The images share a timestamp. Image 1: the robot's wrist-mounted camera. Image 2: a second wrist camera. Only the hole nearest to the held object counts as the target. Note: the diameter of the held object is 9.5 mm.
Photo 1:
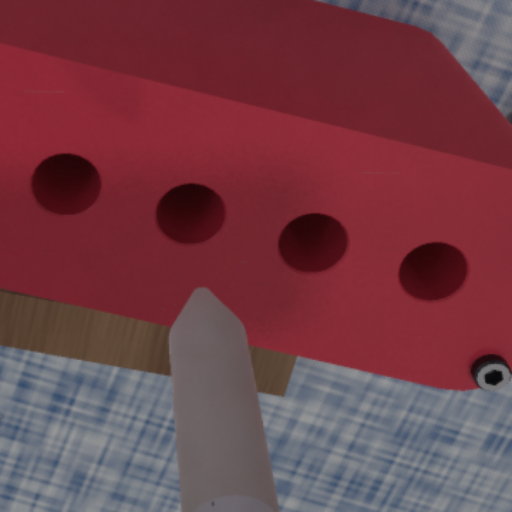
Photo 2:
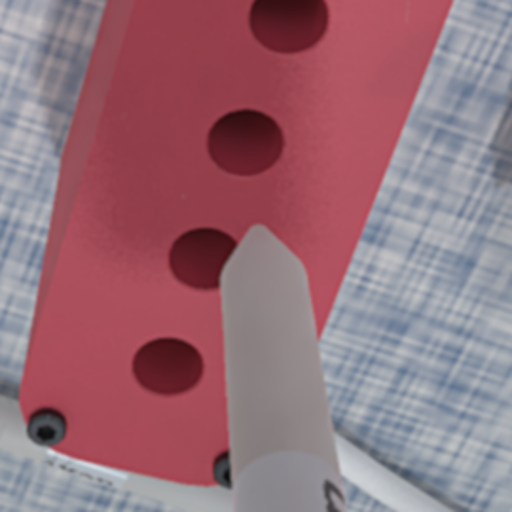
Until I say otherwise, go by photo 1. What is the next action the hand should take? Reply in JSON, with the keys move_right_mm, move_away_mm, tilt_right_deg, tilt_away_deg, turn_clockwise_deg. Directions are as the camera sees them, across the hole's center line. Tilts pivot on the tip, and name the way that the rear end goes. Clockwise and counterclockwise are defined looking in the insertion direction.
{"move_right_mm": 0.0, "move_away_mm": 0.3, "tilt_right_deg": 0, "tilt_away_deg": 0, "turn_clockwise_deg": 0}
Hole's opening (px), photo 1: (190, 215)
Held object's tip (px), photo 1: (201, 294)
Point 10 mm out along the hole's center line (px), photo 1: (196, 255)
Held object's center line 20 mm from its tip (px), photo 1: (216, 410)
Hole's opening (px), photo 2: (245, 144)
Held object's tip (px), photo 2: (258, 233)
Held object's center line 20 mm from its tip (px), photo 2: (272, 358)
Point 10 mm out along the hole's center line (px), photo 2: (250, 187)
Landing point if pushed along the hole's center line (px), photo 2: (247, 144)
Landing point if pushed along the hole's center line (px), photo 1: (190, 213)
